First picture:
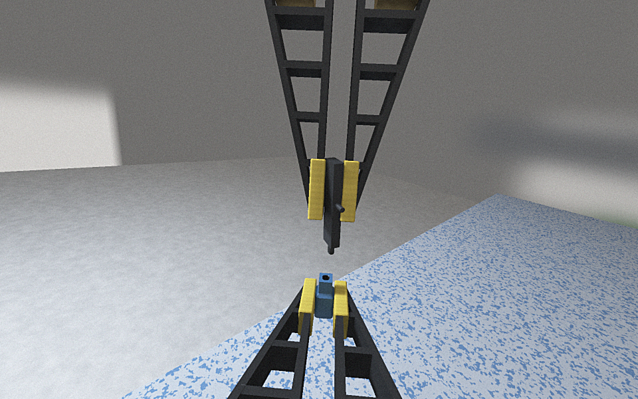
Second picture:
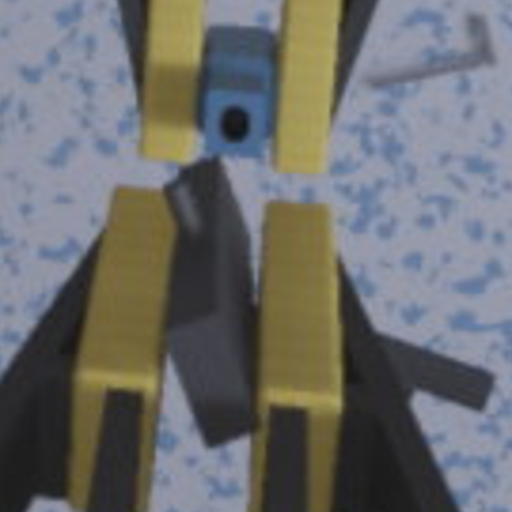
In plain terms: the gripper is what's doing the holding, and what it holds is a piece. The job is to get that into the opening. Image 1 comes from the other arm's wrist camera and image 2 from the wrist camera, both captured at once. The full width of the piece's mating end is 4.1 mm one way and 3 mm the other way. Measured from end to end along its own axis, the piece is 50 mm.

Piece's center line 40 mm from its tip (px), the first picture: [333, 180]
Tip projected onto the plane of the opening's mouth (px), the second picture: [219, 139]
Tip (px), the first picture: [330, 252]
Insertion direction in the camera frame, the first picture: [-0.05, 0.95, 0.32]
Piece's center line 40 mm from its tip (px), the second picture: [212, 332]
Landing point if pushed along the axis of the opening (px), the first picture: [329, 275]

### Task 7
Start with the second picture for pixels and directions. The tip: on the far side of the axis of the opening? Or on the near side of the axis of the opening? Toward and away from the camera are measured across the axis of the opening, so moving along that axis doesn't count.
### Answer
Far side

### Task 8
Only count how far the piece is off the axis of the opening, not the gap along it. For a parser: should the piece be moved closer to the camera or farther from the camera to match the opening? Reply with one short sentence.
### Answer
It should be moved closer to the camera.

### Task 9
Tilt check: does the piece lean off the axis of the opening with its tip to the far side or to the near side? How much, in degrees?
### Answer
Far side, 5 degrees

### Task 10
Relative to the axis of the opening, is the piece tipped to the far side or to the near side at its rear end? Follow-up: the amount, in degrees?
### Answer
Near side, 5 degrees
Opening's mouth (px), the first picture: [325, 277]

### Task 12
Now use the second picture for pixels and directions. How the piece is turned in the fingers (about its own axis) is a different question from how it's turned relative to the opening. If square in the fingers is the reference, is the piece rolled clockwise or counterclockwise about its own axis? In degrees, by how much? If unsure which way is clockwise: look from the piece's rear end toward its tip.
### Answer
Unclear from this view: somewhere between 17 degrees counterclockwise and 46 degrees counterclockwise. I'd look again from closer, or from another side.

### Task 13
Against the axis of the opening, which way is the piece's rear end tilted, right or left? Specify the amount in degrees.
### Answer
Right, 1 degree

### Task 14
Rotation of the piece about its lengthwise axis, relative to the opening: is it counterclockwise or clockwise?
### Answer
Counterclockwise
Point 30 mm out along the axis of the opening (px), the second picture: [227, 230]
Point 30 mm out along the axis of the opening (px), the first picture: [329, 226]
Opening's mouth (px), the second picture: [234, 124]
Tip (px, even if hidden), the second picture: [214, 186]
